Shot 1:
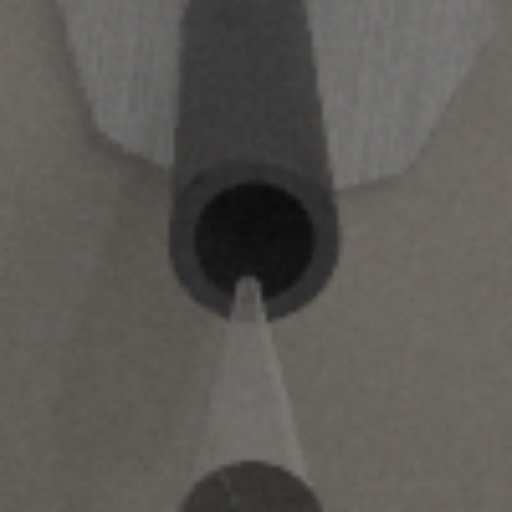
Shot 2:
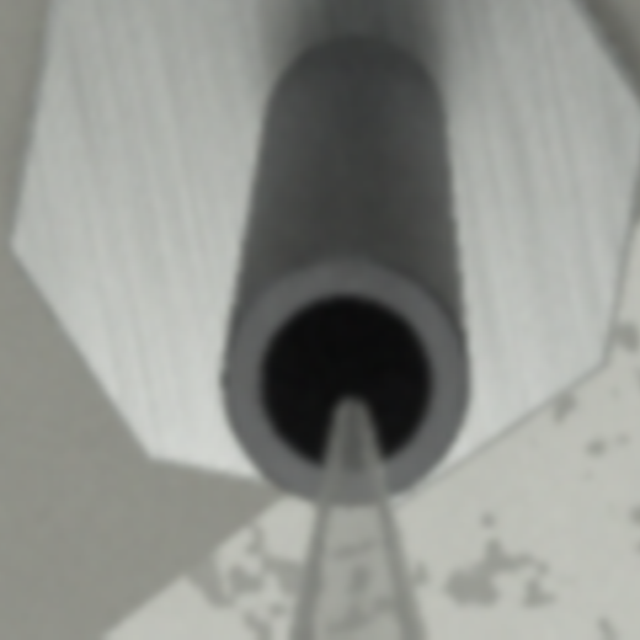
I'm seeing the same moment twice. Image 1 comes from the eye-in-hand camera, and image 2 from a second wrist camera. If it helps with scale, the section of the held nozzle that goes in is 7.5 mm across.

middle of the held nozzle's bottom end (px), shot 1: [247, 286]
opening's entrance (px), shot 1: [254, 241]
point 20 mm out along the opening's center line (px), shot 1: [258, 360]
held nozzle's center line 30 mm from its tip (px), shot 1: [250, 485]
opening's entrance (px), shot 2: [345, 382]
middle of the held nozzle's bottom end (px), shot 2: [351, 416]
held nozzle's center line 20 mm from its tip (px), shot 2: [356, 587]
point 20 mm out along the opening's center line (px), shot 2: [340, 524]
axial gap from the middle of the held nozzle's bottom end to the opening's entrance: 0.72 cm
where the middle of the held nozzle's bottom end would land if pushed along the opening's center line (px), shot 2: [353, 370]
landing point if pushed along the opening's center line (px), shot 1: [246, 247]

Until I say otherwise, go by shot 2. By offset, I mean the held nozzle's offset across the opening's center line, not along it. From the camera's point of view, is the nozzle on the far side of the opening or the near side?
The near side

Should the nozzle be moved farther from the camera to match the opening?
Yes

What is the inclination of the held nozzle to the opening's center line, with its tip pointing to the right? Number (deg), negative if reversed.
-1

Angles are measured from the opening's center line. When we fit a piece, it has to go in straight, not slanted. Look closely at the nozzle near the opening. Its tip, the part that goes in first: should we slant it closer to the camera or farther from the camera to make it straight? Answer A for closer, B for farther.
B

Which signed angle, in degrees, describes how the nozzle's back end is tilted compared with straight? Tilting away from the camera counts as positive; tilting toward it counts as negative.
+2°

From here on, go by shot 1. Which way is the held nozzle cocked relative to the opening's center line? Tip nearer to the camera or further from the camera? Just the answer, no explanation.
further
